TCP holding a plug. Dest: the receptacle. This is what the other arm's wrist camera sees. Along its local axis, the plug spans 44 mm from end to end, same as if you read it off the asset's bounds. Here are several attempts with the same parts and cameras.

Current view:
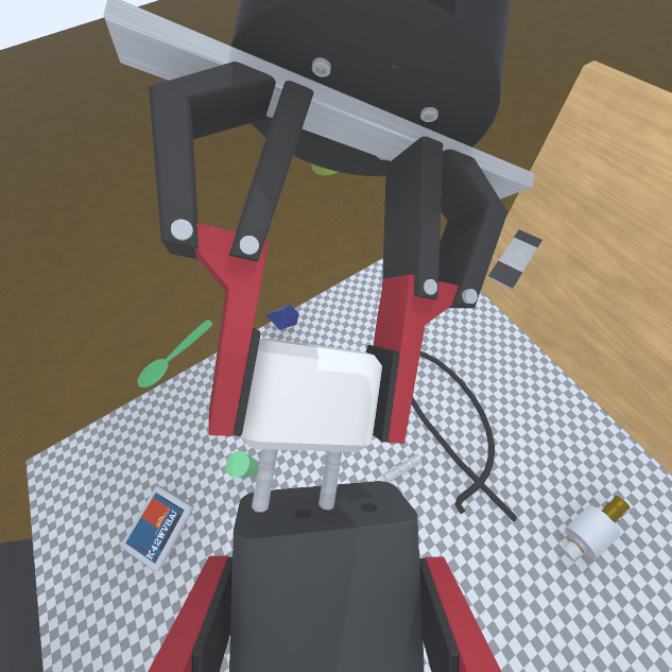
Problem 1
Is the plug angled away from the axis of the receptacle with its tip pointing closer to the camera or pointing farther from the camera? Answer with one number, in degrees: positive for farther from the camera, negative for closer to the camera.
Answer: 1.7
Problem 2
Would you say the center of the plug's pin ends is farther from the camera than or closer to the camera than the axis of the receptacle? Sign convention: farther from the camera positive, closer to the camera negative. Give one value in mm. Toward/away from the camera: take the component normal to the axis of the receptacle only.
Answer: -2.8
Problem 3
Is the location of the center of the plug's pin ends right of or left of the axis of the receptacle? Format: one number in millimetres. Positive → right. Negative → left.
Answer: -11.9
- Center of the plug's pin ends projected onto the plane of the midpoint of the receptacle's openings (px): (293, 517)

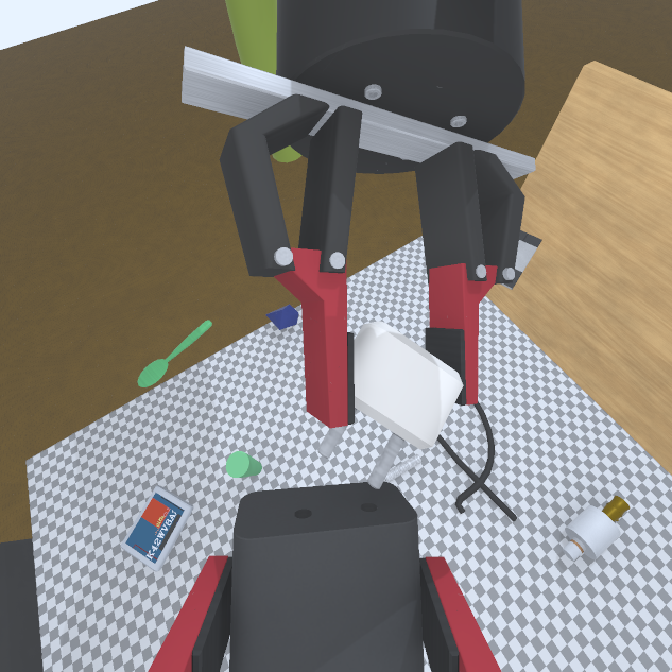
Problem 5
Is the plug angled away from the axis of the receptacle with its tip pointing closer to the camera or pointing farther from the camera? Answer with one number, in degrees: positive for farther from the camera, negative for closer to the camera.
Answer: -8.3
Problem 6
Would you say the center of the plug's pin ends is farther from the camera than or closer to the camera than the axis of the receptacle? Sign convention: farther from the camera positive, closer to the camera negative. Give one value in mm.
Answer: 7.3
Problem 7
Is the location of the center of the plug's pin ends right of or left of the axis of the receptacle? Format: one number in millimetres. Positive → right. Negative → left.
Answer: 3.5
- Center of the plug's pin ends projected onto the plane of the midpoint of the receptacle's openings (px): (348, 498)

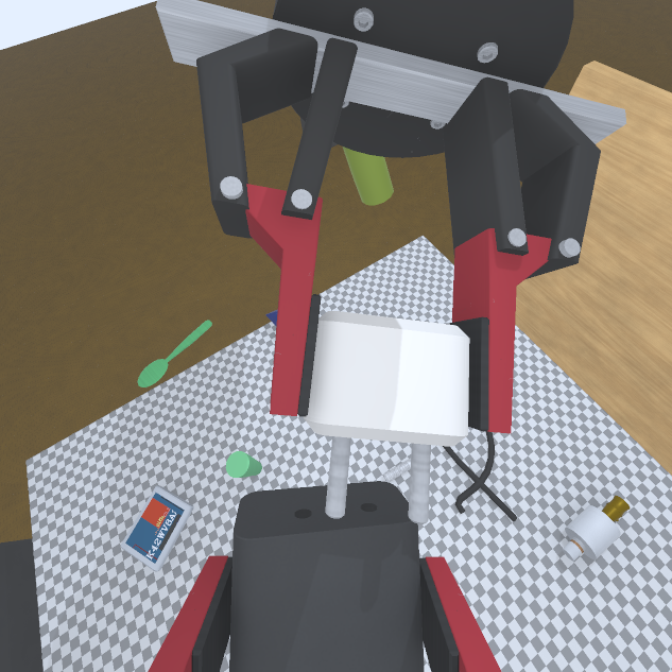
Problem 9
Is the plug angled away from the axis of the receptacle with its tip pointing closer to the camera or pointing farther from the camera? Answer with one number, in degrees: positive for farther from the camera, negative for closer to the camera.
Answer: -4.7
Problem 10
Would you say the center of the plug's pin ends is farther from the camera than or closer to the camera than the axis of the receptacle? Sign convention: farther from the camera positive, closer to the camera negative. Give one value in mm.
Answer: -21.7
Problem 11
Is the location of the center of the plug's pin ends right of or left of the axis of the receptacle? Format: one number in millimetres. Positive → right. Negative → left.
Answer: 10.0
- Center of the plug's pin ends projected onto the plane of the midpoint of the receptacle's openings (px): (378, 562)

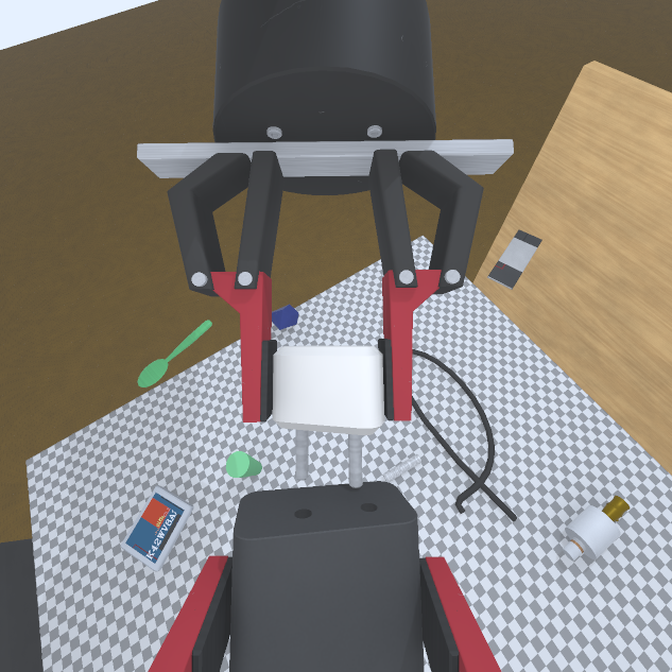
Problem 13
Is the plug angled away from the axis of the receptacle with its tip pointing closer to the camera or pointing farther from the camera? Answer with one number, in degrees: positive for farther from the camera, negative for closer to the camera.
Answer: 0.0
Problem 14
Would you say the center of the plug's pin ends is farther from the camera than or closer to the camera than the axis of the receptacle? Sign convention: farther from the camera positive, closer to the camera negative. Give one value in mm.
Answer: 15.7
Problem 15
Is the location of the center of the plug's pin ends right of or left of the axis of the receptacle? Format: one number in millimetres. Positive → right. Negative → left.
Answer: -2.5
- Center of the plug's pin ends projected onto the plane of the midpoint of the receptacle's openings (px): (328, 486)

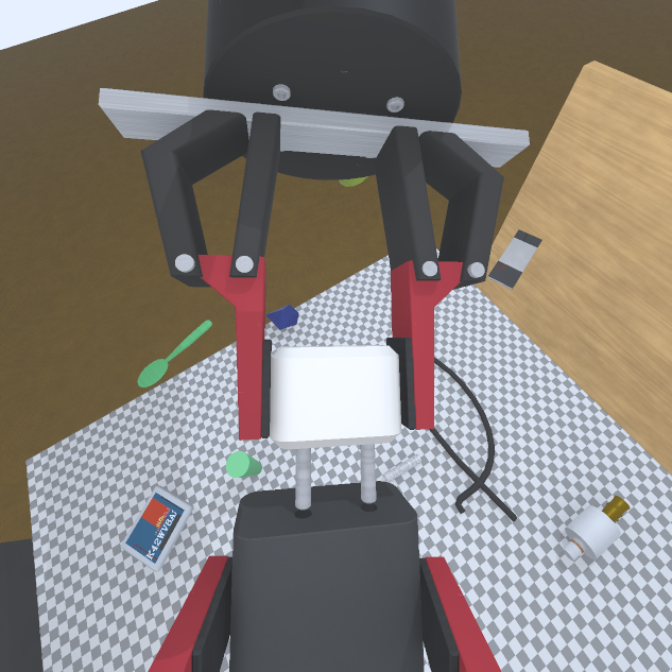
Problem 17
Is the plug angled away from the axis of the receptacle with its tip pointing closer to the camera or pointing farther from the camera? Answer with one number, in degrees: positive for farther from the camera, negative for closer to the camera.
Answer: 0.0
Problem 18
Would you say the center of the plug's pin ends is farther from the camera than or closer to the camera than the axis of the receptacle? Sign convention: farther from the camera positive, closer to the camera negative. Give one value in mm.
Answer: 0.0
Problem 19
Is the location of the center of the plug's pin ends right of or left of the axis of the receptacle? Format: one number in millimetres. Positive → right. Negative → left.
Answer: 0.0
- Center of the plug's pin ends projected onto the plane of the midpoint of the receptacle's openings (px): (336, 510)

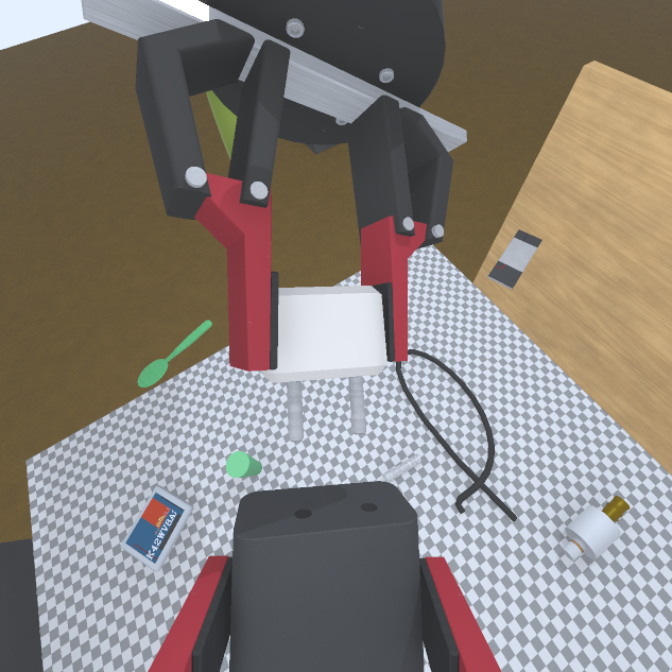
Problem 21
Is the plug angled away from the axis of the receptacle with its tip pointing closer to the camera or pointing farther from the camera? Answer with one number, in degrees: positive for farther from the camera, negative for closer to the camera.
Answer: -1.4
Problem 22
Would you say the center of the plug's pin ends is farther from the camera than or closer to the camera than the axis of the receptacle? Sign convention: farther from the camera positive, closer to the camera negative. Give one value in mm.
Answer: 1.3
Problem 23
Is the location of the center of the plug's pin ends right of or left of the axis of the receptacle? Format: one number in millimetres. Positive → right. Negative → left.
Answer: -2.2
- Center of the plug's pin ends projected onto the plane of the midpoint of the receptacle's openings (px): (328, 508)

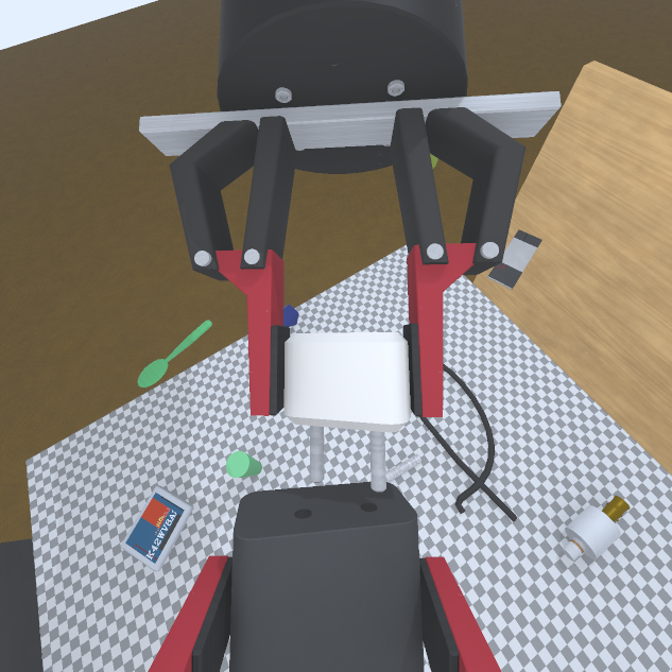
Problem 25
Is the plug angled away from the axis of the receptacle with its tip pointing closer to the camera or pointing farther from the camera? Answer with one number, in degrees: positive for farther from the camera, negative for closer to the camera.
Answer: 0.0
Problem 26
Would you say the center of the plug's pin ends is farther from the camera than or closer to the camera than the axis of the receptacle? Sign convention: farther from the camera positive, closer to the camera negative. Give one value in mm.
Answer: 2.4
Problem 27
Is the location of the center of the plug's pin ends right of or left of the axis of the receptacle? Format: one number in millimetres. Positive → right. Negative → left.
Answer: 3.1
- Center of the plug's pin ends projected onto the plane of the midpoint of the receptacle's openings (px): (347, 506)
